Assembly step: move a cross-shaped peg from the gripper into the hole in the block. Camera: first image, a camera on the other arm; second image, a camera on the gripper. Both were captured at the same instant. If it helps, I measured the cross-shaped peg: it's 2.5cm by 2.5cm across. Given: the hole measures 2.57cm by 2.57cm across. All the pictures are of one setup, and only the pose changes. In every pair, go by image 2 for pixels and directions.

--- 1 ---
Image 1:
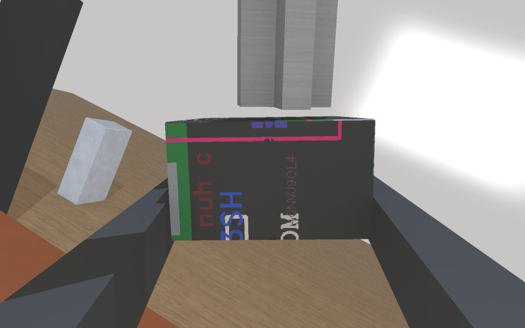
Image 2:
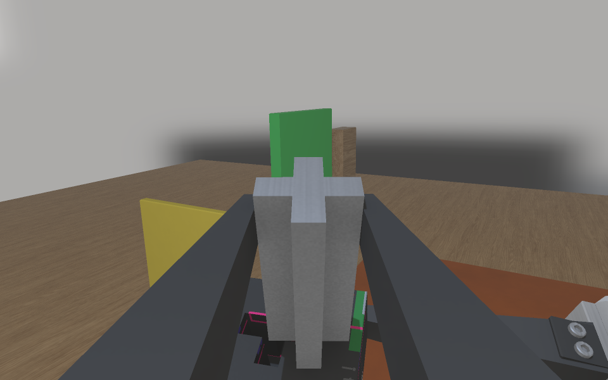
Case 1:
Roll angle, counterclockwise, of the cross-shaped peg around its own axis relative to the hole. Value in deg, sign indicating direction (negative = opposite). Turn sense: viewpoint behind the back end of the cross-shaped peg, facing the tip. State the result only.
12
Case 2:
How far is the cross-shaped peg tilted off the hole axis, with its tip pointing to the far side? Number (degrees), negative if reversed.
0
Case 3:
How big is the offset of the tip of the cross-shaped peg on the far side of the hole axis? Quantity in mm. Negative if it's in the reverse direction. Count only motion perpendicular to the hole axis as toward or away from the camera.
-5.8
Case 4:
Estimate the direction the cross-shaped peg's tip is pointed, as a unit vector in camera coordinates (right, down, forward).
[0.01, 0.80, 0.60]

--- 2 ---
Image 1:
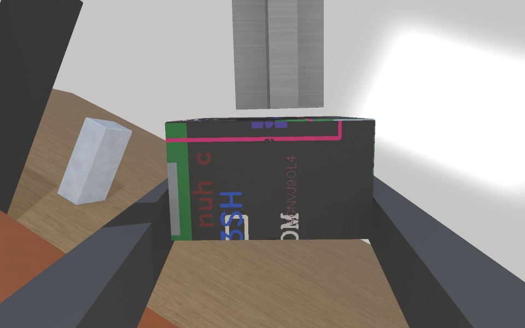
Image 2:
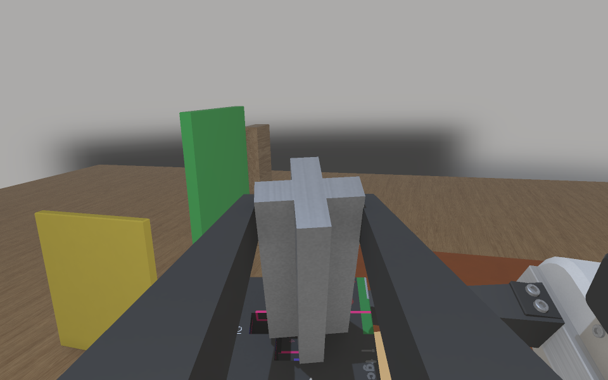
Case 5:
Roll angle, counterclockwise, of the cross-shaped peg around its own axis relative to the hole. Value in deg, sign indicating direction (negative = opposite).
5
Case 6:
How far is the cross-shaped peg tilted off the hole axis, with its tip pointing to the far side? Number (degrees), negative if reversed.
1
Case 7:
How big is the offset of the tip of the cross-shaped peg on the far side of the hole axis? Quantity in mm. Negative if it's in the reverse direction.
-2.7
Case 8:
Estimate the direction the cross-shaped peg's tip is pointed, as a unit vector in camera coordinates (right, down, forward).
[0.00, 0.77, 0.64]
